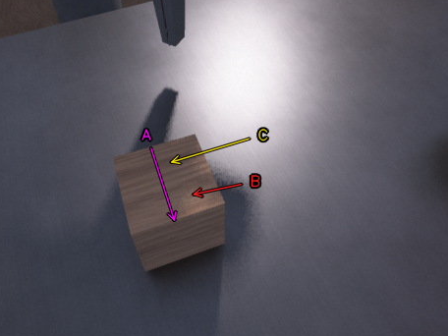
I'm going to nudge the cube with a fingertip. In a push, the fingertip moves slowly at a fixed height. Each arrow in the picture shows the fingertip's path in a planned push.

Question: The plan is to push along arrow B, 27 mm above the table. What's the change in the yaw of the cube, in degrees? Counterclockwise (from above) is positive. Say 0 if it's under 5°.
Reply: 0
